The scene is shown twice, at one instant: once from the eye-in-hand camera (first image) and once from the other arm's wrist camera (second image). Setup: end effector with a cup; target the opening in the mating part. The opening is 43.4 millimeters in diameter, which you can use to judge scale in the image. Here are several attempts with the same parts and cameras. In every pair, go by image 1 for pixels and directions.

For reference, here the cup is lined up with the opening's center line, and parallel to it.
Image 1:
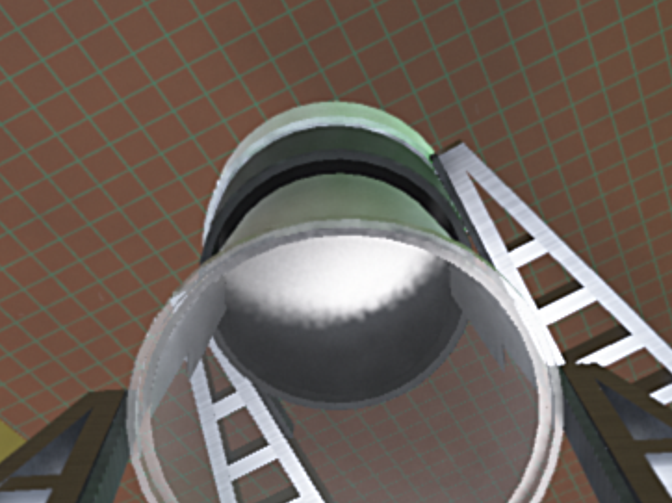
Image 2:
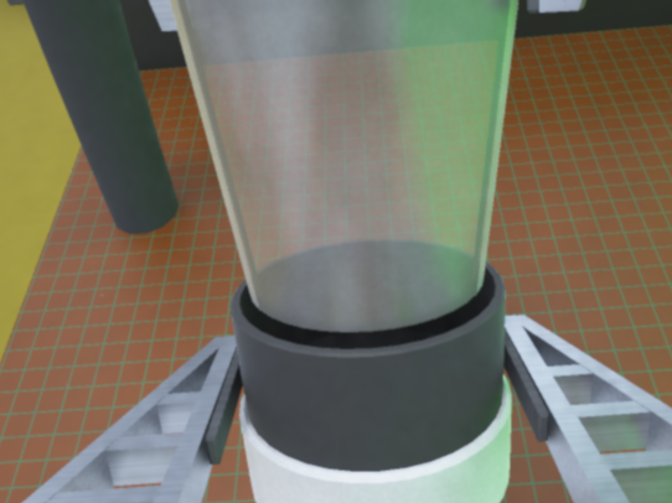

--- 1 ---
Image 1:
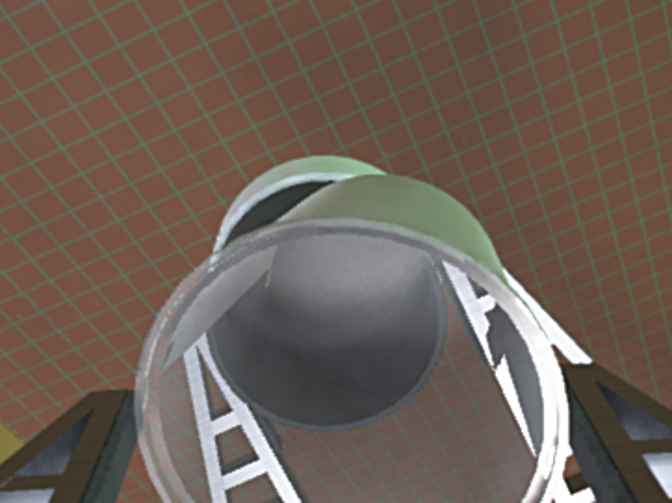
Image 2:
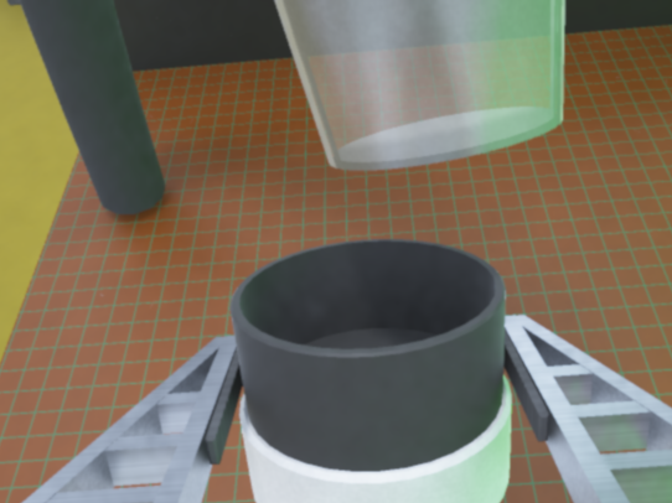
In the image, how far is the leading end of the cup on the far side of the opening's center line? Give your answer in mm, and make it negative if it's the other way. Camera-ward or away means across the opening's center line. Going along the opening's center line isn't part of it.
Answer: -13.9
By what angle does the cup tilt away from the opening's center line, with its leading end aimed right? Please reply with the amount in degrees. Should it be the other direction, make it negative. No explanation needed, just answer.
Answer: 8
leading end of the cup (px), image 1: (381, 290)
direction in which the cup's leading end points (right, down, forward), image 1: [0.12, -0.34, 0.93]
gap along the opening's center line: 22.2 mm

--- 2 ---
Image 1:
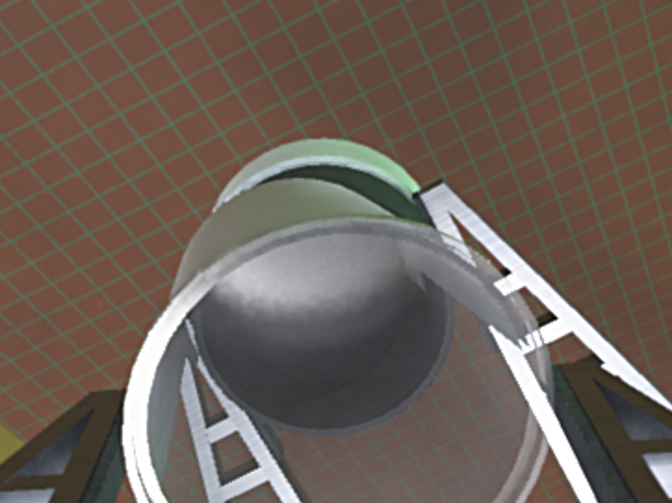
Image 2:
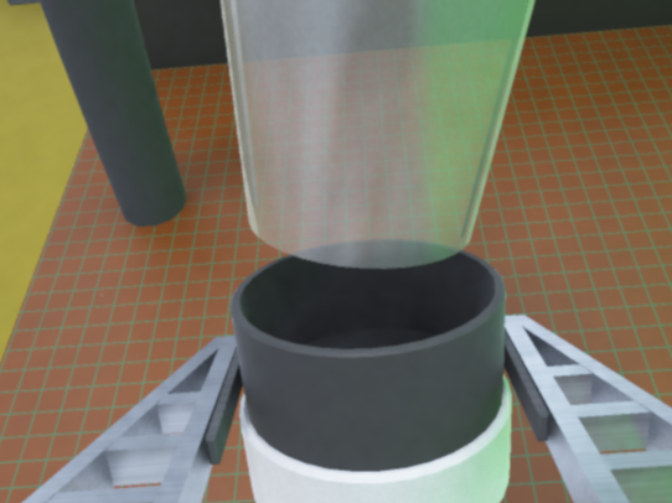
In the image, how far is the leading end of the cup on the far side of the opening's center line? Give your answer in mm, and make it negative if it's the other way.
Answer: -7.9
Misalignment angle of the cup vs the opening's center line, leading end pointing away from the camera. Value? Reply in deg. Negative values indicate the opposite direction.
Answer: 1
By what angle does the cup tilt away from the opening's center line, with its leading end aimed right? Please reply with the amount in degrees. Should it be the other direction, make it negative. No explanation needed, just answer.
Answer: -8
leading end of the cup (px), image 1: (296, 295)
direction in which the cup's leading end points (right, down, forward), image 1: [-0.16, -0.33, 0.93]
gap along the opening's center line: 8.6 mm

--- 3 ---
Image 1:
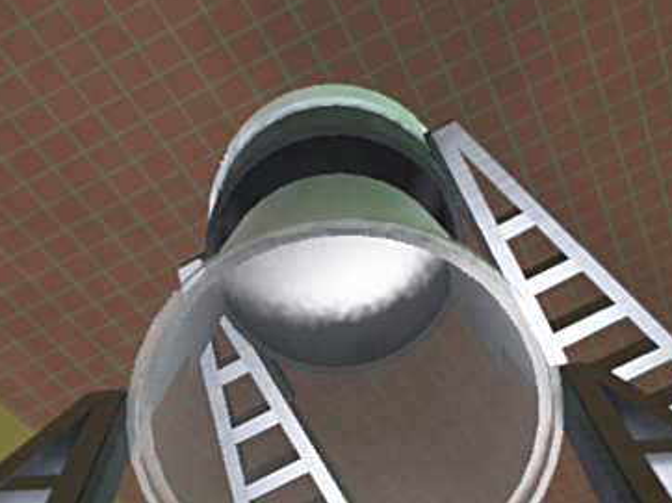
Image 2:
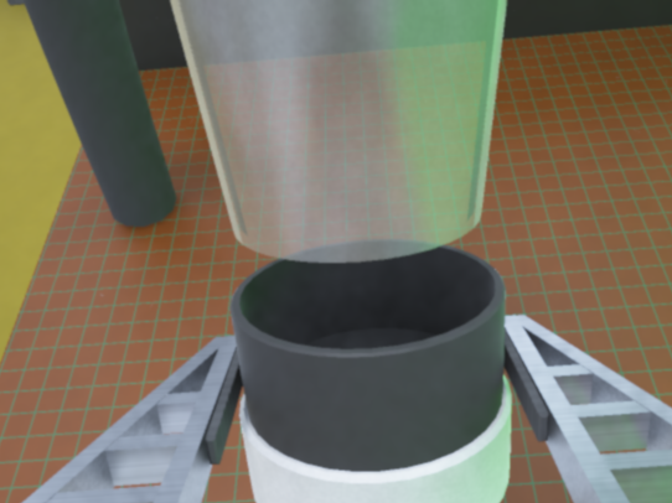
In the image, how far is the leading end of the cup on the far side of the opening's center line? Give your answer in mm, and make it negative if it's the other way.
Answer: 1.7
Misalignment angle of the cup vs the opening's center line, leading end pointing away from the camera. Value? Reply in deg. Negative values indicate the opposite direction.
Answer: 0
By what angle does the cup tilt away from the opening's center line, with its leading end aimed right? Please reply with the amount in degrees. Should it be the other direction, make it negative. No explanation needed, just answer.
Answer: 0
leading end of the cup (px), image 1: (337, 289)
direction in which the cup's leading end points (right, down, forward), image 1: [-0.02, -0.35, 0.94]
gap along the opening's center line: 13.2 mm
